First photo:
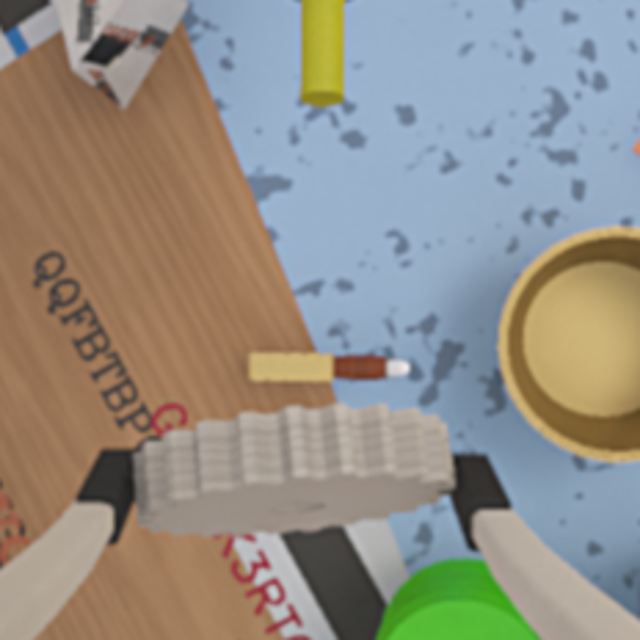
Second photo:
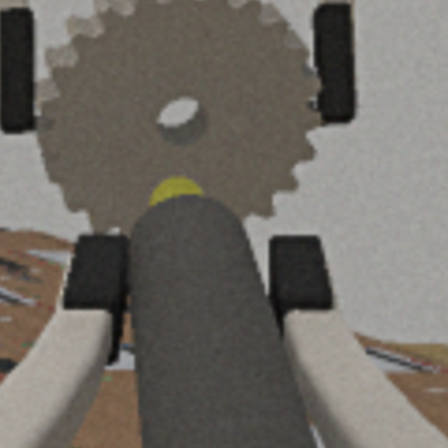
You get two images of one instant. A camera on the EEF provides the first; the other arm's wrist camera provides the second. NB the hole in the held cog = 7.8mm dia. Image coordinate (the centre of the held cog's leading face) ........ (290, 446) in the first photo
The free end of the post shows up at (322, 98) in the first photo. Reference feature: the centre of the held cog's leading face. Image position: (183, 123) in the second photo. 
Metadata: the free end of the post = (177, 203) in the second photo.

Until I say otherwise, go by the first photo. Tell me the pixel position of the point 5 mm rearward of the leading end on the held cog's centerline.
(294, 481)
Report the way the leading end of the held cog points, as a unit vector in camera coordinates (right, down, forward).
[-0.10, -0.94, 0.34]
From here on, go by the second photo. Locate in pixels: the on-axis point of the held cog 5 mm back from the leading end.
(177, 111)
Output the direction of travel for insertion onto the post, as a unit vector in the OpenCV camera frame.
[0.09, 0.19, -0.98]
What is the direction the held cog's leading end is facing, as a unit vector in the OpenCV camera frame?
[0.20, 0.32, -0.93]
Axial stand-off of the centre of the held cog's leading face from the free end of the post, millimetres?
50.9 mm
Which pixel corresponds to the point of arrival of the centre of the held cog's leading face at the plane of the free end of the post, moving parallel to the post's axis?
(210, 226)
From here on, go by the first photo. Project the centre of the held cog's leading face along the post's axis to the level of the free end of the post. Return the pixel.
(295, 106)
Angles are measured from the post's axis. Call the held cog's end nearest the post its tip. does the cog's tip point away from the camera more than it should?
yes
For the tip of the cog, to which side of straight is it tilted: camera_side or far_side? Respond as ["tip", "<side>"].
["tip", "far_side"]
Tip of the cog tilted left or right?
Left
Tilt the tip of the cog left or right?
Right
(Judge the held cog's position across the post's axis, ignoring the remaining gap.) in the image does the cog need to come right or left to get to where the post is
right
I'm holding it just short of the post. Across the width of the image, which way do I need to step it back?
To the right.
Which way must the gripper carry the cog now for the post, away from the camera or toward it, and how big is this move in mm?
Toward the camera, 3.0 mm.
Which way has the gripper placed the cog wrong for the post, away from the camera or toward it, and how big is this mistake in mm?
Away from the camera, 3.0 mm.
